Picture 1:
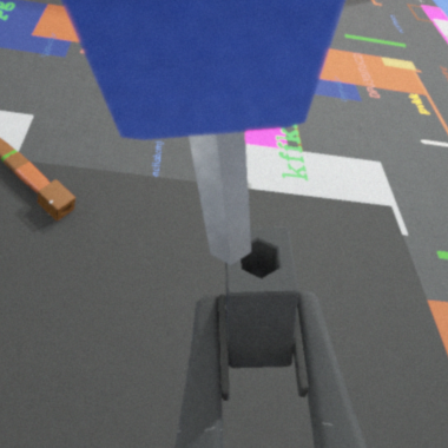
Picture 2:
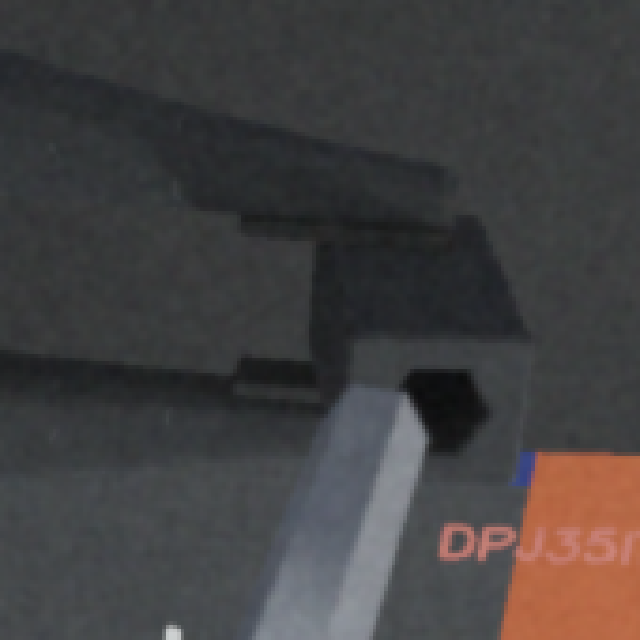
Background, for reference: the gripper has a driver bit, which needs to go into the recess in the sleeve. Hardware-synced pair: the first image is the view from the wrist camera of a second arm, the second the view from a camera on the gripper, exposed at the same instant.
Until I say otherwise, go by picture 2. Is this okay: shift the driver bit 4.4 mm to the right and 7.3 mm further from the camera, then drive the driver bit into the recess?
Not yet. Tilt the driver bit's back end 13 degrees to the right and 8 degrees further from the camera, pivoting on its tip. Then make that move, and slide it straight in.
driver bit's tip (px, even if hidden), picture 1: (230, 242)
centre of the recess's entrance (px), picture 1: (259, 257)
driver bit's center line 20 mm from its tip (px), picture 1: (223, 180)
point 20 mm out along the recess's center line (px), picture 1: (261, 180)
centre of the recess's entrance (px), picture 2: (434, 412)
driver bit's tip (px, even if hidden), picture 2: (374, 429)
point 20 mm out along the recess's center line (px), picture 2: (477, 550)
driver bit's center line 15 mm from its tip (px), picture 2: (341, 527)
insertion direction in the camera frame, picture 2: [-0.07, -0.49, 0.87]
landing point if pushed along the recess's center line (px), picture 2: (352, 344)
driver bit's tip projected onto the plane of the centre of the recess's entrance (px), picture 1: (231, 292)
